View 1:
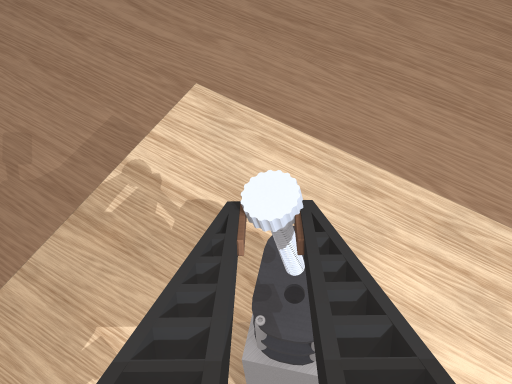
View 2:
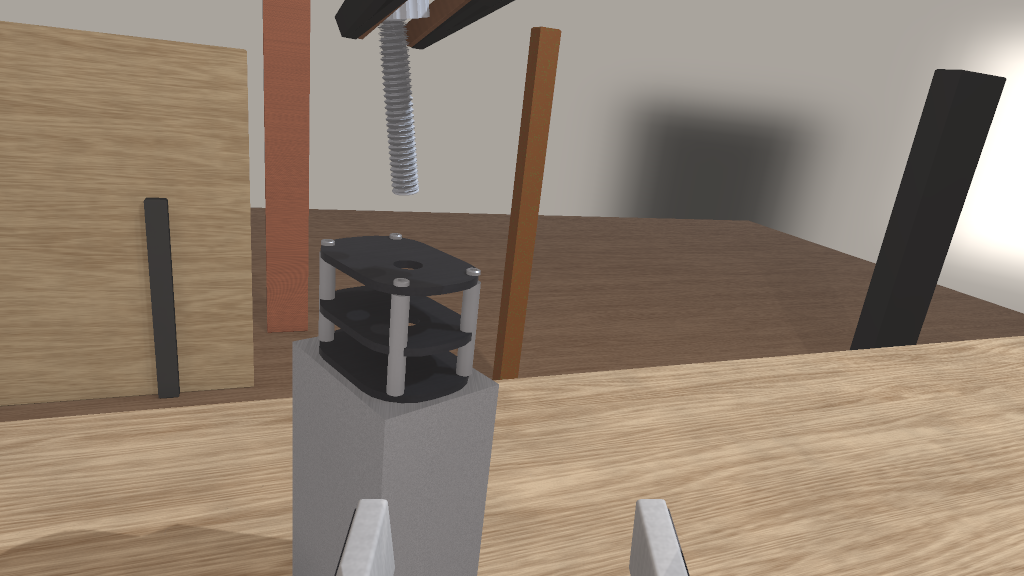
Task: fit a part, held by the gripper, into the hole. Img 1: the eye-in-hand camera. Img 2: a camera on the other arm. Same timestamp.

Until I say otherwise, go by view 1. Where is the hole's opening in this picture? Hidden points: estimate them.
(294, 293)
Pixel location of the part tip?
(295, 267)
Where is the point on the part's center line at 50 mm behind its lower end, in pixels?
(272, 200)
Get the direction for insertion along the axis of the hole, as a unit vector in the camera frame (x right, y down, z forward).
[0.03, 0.55, 0.84]
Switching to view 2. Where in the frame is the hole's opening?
(408, 264)
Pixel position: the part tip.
(405, 191)
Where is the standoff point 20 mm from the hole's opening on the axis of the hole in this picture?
(412, 198)
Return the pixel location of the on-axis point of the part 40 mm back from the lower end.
(394, 44)
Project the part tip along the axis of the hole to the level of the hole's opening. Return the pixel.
(401, 262)
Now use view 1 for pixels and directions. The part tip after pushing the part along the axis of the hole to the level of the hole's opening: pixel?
(293, 288)
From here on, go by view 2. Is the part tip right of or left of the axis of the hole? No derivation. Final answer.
left
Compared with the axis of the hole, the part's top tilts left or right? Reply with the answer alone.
left
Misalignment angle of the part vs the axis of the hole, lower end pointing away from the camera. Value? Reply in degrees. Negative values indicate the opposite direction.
+7
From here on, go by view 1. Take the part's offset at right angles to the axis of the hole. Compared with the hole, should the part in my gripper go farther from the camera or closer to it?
It should go closer to the camera.
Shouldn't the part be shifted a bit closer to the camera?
Yes
